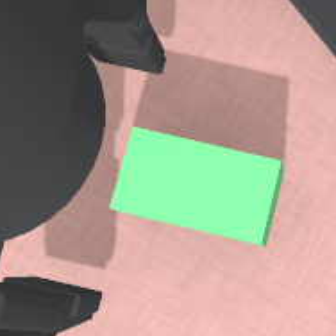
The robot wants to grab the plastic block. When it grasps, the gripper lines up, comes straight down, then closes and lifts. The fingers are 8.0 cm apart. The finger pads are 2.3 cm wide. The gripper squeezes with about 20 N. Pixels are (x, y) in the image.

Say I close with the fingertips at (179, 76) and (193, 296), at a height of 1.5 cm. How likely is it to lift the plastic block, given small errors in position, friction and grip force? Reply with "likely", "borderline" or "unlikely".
likely
